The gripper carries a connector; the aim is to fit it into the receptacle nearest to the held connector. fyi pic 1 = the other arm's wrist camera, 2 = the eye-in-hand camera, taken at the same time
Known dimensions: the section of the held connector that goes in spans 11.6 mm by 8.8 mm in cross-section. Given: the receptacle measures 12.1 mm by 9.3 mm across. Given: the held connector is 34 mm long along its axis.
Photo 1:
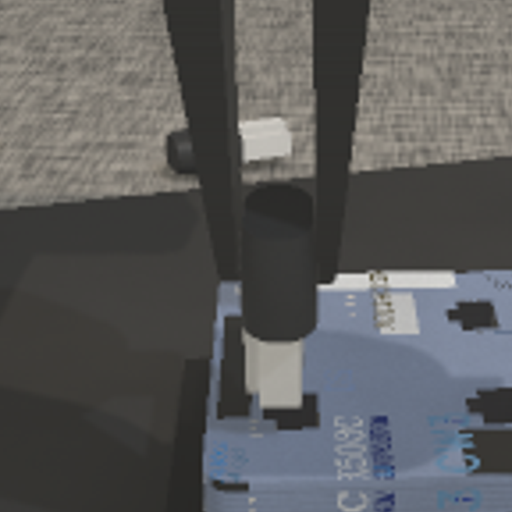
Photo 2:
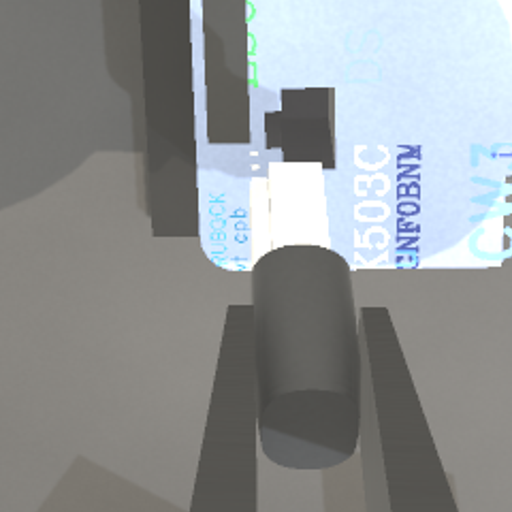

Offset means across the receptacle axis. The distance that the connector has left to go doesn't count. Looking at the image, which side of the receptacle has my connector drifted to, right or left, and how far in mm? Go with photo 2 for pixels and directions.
Left, 2.7 mm
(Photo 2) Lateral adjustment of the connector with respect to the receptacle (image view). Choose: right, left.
Right
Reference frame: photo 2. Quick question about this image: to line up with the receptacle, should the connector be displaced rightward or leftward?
It should be displaced rightward.
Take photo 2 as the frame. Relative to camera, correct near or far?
Near
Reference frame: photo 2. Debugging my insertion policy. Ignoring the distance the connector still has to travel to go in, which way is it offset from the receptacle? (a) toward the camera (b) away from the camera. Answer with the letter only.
b
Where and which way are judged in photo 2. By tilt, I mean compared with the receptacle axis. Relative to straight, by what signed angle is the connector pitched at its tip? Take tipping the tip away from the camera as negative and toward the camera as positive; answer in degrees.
+15°
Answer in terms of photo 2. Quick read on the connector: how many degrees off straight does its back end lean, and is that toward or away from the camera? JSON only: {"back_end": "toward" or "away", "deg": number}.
{"back_end": "away", "deg": 15}
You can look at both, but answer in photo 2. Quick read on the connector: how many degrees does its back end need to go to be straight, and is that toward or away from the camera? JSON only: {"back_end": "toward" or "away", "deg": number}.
{"back_end": "toward", "deg": 15}
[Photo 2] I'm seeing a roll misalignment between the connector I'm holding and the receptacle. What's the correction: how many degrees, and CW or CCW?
2° CCW
